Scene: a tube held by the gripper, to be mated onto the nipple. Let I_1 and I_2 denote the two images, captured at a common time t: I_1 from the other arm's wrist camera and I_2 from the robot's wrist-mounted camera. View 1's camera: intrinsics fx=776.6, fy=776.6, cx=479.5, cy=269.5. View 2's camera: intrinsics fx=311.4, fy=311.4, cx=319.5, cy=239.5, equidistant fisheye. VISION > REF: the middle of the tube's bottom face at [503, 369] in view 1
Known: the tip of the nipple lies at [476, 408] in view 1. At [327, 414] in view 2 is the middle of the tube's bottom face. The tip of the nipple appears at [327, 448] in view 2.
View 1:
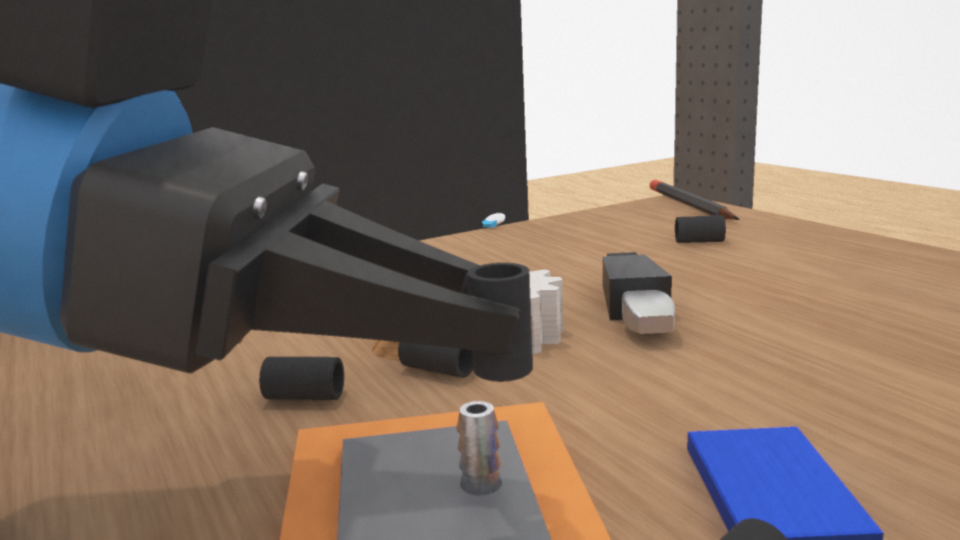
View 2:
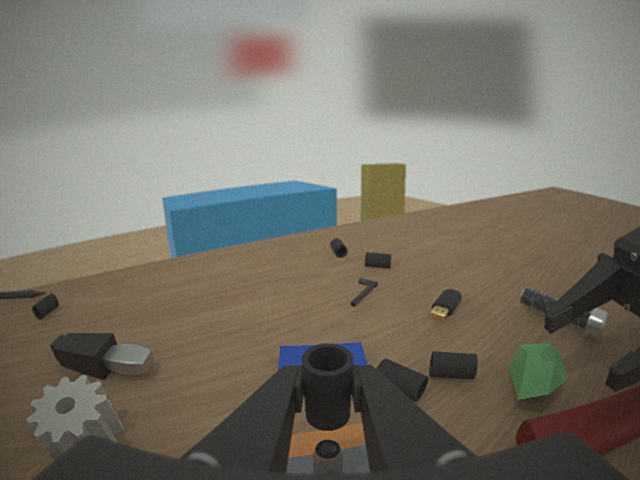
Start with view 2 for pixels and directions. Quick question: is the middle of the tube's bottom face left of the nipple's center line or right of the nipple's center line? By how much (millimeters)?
0 mm
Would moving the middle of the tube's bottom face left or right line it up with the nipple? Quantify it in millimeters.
0 mm
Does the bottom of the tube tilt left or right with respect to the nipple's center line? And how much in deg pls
0°
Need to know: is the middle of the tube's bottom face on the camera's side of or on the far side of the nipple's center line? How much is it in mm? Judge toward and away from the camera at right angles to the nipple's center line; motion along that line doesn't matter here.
8 mm to the far side
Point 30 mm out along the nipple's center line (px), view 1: [470, 303]
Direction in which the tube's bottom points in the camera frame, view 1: [0.05, 0.96, 0.29]
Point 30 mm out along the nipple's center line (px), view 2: [327, 394]
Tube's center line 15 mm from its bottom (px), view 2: [327, 385]
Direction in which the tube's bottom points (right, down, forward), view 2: [0.02, 0.95, 0.31]
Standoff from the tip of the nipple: 11 mm
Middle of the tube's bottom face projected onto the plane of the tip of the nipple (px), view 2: [327, 433]
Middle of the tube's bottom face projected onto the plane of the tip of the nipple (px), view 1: [505, 408]
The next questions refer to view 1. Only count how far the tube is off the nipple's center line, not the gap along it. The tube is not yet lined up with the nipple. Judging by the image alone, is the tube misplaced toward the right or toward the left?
Toward the right
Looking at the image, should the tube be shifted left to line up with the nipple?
Yes
